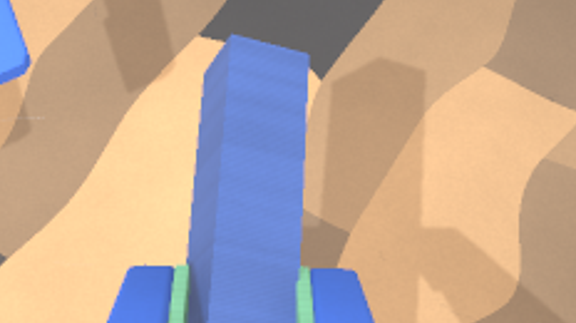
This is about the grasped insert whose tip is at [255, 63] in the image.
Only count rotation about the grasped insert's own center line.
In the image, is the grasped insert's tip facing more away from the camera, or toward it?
Away

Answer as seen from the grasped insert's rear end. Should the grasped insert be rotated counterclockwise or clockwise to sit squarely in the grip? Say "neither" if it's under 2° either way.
Counterclockwise

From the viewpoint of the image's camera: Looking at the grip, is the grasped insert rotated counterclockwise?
No

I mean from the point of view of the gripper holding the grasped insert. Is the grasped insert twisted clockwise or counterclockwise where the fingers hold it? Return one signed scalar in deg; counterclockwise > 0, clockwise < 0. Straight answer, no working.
-20
